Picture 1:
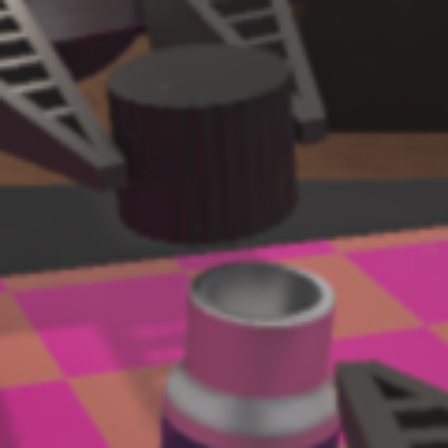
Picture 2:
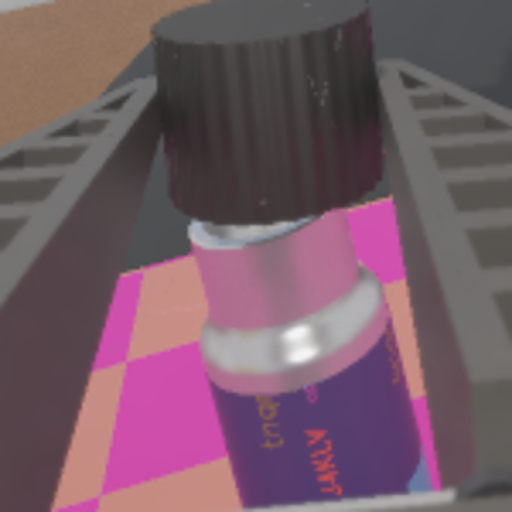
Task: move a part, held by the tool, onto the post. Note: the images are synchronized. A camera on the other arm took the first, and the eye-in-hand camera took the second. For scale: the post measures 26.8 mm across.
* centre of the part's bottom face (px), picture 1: (208, 205)
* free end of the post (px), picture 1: (262, 289)
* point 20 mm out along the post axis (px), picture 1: (271, 187)
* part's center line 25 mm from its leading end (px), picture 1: (199, 80)
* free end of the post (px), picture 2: (264, 206)
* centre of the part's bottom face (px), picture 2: (278, 179)
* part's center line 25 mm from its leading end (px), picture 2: (262, 22)
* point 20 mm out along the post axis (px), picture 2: (235, 97)
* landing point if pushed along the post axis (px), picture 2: (294, 241)
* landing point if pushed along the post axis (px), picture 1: (204, 256)
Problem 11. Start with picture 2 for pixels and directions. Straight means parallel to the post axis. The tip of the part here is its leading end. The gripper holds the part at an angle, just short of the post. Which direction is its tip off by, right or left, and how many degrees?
Left, 8 degrees
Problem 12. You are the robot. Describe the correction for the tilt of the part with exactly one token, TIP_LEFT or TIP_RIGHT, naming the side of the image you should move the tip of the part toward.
TIP_RIGHT
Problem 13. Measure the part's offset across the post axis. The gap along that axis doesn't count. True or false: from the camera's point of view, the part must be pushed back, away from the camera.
True
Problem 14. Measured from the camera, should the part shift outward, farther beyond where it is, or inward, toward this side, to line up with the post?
Outward
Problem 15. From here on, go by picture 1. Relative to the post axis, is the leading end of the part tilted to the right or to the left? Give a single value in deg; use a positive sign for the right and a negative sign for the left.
7
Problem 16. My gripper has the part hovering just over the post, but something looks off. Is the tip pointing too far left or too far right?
Too far right.
